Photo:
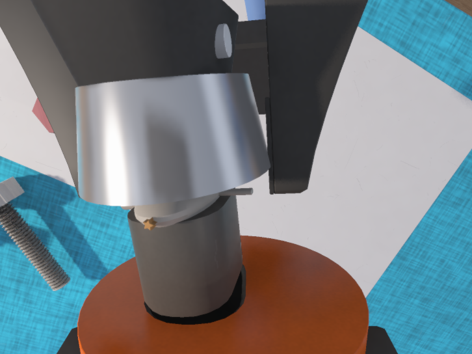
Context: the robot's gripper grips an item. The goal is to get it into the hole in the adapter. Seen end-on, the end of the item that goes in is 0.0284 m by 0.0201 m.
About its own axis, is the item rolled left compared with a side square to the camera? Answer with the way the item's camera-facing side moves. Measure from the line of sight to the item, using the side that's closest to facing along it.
yes

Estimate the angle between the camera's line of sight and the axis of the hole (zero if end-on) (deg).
59

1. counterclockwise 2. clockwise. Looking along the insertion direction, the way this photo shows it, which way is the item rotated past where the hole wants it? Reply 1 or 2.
2

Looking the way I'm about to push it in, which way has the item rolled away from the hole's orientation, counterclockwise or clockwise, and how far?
Clockwise, 10°.

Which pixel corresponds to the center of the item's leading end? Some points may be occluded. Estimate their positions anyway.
[197, 280]

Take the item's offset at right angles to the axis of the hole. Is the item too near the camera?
Yes

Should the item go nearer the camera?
No

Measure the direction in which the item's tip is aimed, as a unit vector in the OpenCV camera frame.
[0.09, 0.95, 0.29]

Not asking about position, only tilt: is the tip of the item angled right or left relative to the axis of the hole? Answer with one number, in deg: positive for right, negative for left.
5

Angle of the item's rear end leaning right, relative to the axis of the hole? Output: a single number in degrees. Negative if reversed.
-5

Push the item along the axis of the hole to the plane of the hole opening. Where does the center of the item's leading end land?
[198, 287]

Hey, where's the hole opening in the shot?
[199, 282]

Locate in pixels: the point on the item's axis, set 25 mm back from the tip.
[182, 180]

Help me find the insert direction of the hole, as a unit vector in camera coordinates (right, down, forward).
[0.00, 0.96, 0.29]

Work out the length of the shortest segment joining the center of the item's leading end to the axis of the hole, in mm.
2
